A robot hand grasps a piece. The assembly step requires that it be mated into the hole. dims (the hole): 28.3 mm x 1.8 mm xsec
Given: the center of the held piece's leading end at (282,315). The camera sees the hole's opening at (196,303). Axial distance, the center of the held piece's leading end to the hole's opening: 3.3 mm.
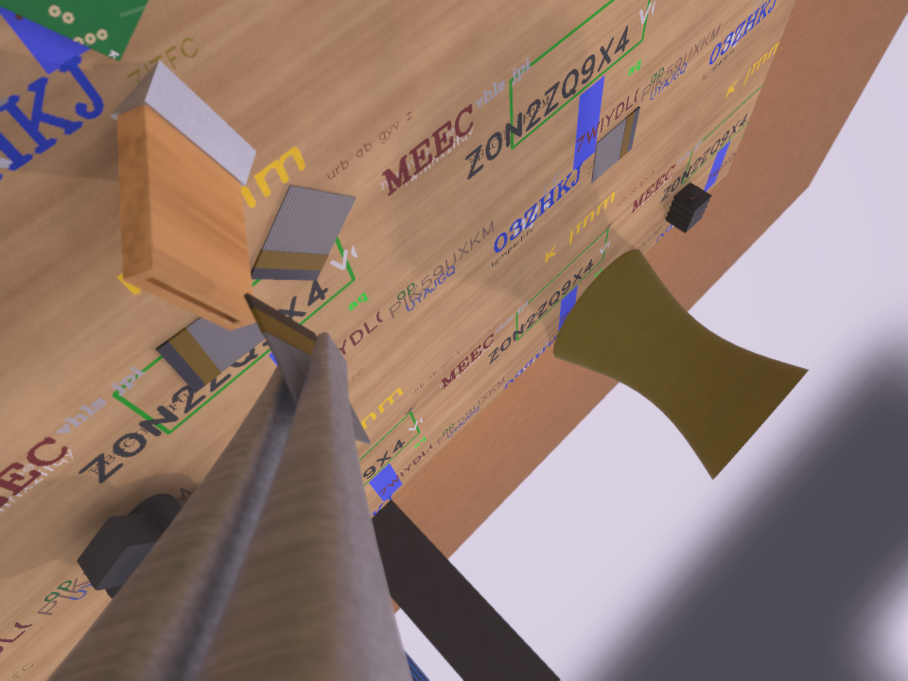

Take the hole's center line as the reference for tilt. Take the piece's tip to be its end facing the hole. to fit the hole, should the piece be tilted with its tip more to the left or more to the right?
right

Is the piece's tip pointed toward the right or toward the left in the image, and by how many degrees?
Toward the left, 15.3°

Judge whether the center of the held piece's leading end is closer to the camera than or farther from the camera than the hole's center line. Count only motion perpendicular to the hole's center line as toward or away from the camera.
Farther

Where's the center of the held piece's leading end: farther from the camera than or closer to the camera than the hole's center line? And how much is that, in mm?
2.5 mm farther

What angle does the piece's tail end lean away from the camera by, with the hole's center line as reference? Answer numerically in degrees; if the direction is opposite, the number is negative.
-11.0

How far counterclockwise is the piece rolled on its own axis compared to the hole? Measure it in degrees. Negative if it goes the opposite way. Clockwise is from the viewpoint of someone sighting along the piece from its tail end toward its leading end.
0.0
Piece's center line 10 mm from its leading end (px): (300,351)
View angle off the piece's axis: 57.5 degrees
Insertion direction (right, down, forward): [-0.20, -0.92, 0.33]
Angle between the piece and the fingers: 41.0 degrees
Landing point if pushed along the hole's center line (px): (280,302)
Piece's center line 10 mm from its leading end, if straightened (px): (287,358)
